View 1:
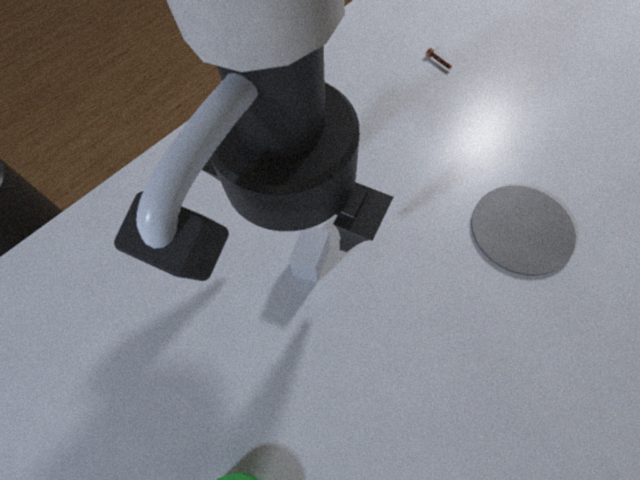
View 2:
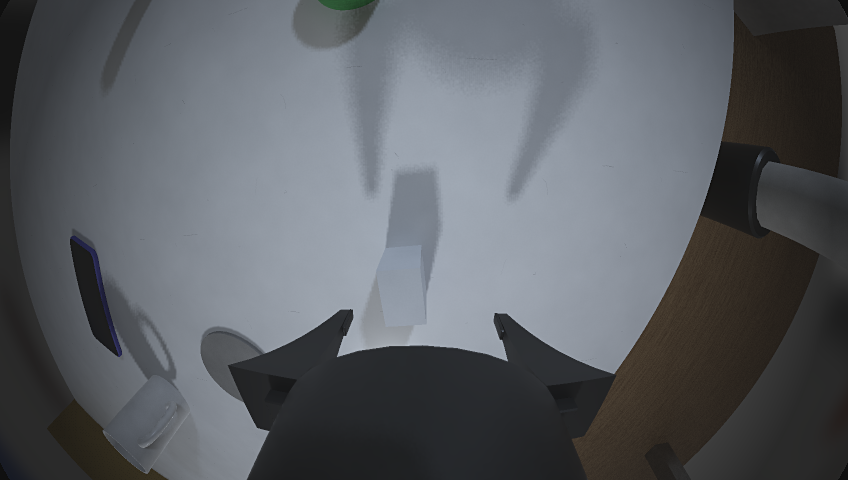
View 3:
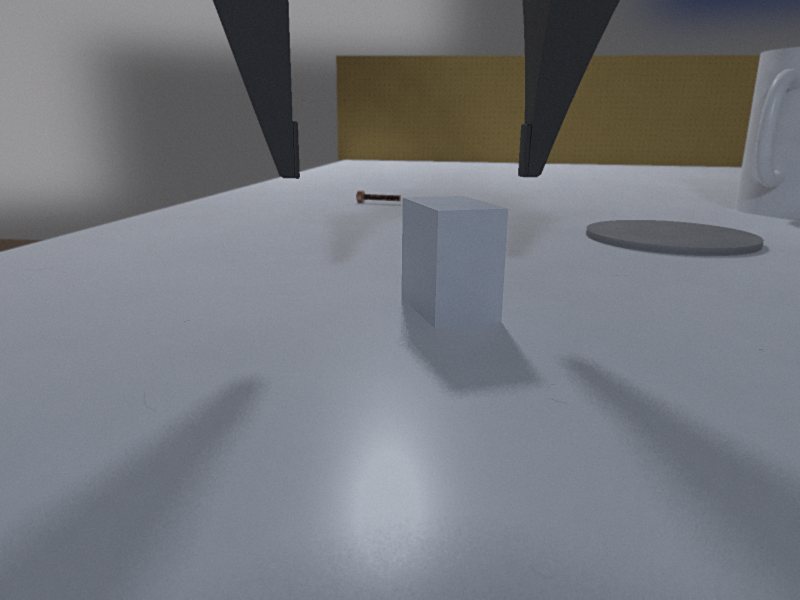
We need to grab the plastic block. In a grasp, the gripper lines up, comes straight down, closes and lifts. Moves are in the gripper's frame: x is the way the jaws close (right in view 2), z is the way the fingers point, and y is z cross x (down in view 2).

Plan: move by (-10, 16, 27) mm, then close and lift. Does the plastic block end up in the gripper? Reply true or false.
false
